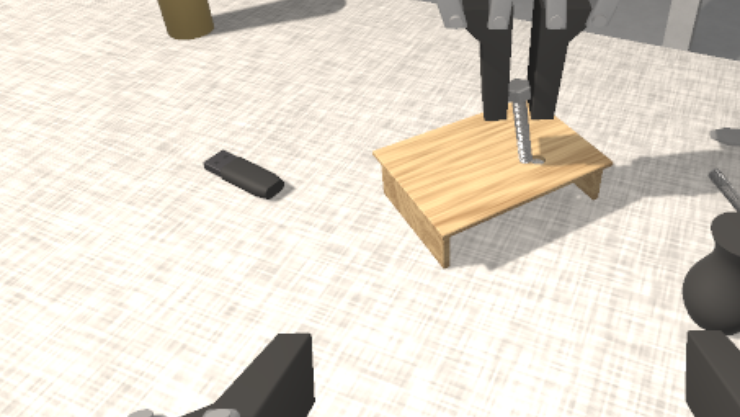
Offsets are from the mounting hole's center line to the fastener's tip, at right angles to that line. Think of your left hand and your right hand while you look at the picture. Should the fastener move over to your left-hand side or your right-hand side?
It should move over to the right-hand side.
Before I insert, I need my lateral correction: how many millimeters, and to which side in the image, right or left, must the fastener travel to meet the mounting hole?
5.1 mm, right
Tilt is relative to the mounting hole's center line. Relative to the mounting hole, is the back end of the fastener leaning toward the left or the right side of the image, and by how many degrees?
Toward the left side, 8 degrees
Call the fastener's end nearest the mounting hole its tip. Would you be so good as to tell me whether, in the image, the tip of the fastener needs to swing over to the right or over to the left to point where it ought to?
It needs to swing 8° over to the left.
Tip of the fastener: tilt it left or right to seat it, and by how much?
Left by 8°
